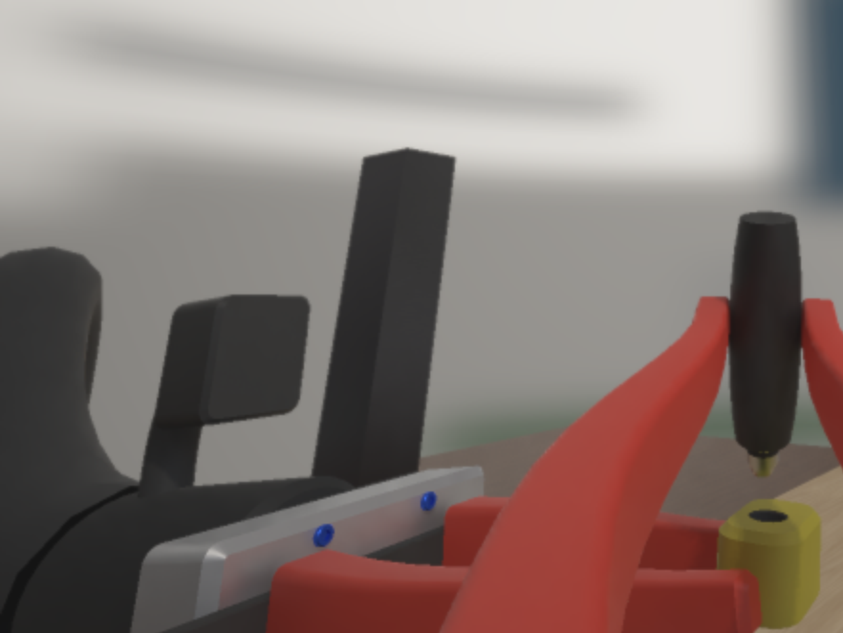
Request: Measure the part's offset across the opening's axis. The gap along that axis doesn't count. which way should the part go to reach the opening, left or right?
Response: right

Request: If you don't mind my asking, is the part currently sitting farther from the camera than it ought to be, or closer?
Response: farther

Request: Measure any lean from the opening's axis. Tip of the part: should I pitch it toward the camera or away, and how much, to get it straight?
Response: Toward, 19°

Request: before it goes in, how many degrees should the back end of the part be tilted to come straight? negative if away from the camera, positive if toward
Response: -19°

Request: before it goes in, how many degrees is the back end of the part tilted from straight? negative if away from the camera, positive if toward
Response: +19°
